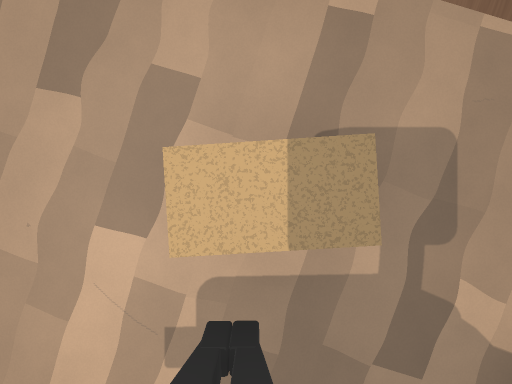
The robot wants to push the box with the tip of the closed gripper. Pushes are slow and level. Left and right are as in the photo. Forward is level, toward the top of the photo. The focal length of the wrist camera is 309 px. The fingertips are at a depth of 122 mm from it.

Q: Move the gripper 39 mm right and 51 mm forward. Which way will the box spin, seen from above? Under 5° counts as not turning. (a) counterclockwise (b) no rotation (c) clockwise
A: a

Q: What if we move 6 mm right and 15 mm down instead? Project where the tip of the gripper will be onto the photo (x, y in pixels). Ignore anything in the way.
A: (248, 318)

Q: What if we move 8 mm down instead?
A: (234, 324)
